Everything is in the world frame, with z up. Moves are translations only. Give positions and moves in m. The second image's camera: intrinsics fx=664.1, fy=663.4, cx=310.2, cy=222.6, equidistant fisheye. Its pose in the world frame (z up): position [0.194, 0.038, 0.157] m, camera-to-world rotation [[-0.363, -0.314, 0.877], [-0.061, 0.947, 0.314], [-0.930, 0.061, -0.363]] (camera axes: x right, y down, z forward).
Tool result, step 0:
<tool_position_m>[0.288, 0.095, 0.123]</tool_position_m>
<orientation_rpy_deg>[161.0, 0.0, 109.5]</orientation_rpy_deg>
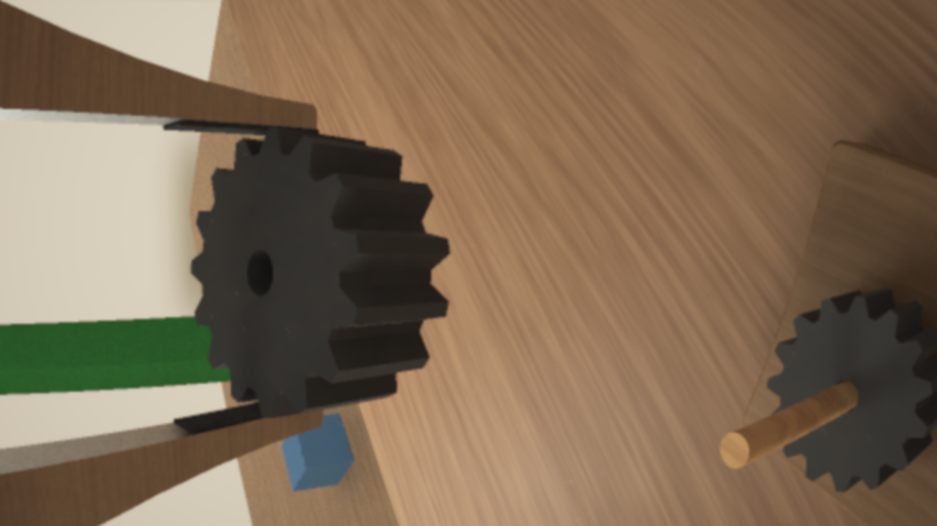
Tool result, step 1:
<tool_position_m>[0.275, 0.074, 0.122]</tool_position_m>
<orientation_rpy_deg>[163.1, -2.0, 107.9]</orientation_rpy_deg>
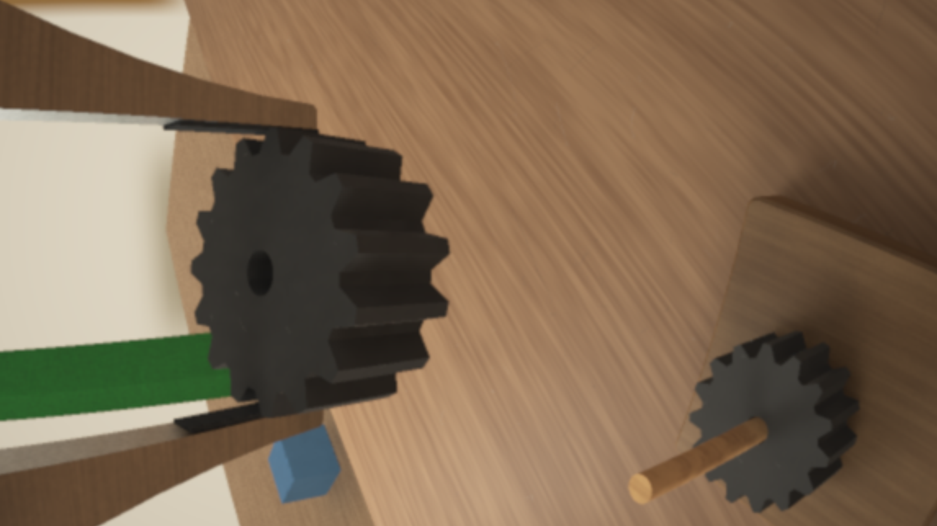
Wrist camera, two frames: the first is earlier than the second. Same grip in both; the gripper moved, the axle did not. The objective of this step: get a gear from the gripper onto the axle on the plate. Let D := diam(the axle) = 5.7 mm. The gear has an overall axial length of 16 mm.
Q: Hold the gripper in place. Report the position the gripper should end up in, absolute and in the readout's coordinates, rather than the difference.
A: [0.275, 0.074, 0.122]
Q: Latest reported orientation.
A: [163.1, -2.0, 107.9]
